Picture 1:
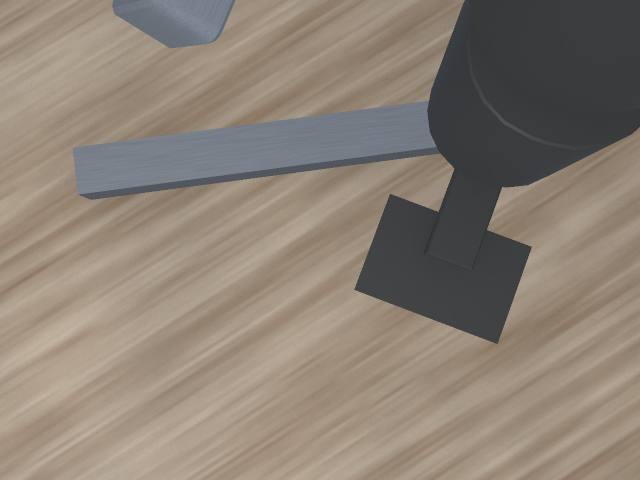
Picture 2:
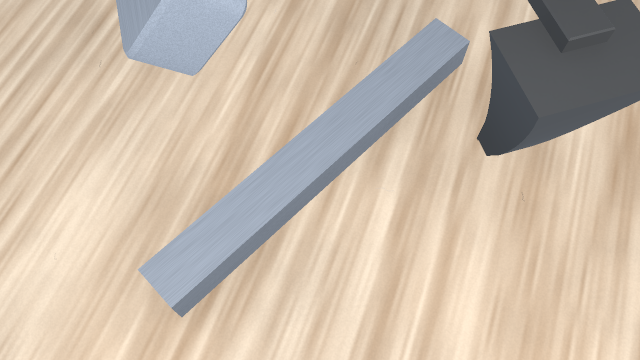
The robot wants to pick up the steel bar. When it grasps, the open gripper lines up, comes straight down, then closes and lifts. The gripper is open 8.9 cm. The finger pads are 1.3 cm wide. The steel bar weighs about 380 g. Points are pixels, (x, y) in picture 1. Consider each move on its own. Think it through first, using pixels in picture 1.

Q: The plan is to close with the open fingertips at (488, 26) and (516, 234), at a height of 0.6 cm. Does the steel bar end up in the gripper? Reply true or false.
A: Way in: clear.
Between the pads: nothing. They close 0.4 cm to the side of it.
Answer: false

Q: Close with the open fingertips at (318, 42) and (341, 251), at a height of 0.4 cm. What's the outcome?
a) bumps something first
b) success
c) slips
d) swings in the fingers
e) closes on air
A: Way in: clear.
The fingers overlap it by 1.1 cm from their tips.
Width at the pads: 1.8 cm
Once gripped, the pads press on it head-on.
Weight: about 380 g
Center of mass: (279, 148), 2.0 cm horizontally from the middle of where it's gripped
The pads can hold that.
Answer: b

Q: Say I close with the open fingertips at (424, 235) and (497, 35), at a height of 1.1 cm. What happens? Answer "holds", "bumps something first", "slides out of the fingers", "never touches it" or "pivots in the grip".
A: Way in: clear.
The fingers overlap it by 0.4 cm from their tips.
Width at the pads: 2.4 cm
Once gripped, the pads press on it about 15° from head-on.
Weight: about 380 g
Center of mass: (279, 148), 7.6 cm horizontally from the middle of where it's gripped
That's more twist than the pads can resist.
Answer: pivots in the grip

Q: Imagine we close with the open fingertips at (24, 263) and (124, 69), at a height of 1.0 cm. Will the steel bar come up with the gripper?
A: Way in: clear.
The fingers overlap it by 0.5 cm from their tips.
They meet a corner or a slope.
That's too steep for friction to hold.
Answer: No.
